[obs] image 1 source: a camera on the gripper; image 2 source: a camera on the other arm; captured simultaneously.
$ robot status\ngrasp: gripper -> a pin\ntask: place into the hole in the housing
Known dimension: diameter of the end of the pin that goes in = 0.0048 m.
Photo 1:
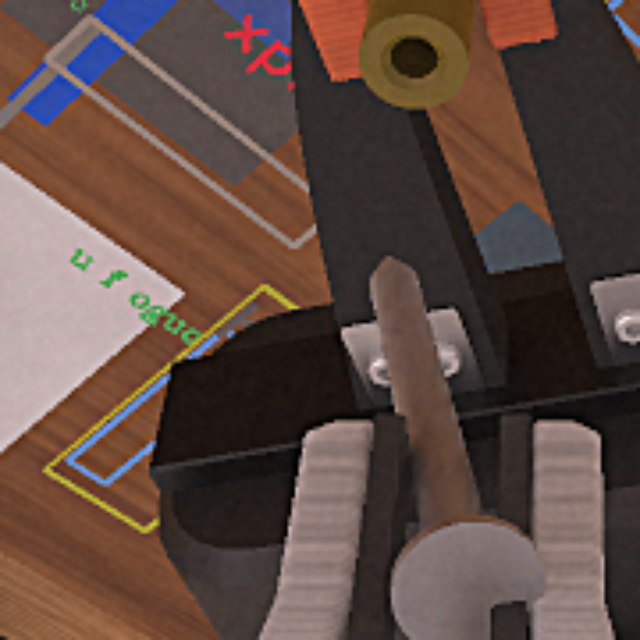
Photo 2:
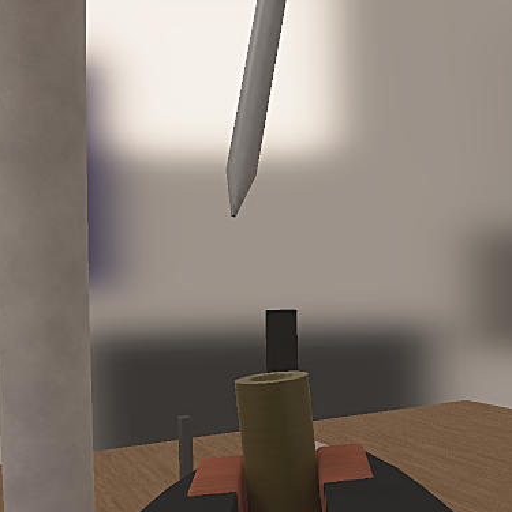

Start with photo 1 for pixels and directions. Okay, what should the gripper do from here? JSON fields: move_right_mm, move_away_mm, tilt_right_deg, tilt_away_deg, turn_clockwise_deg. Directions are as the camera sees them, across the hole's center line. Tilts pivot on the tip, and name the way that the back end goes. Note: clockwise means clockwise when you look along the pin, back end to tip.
{"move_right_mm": -0.2, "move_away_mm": -7.5, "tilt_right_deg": -8, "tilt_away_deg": 18, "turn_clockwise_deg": 0}
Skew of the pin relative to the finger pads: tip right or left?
Left
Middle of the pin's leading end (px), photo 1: [387, 259]
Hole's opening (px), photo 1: [413, 62]
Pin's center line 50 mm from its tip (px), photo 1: [445, 493]
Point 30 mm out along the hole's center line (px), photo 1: [391, 221]
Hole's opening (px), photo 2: [271, 377]
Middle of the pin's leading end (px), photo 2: [233, 216]
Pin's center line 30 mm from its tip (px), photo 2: [263, 44]
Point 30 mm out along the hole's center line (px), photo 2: [252, 198]
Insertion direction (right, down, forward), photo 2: [0.10, 0.99, 0.05]
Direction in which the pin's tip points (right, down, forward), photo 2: [-0.15, 0.97, -0.18]
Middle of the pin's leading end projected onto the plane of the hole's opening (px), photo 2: [251, 385]
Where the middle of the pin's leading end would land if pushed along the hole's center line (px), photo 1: [407, 118]
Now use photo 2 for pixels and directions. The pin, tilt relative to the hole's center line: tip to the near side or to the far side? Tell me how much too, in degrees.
Near side, 13°
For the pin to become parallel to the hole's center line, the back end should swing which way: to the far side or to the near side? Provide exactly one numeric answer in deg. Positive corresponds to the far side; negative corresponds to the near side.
-13
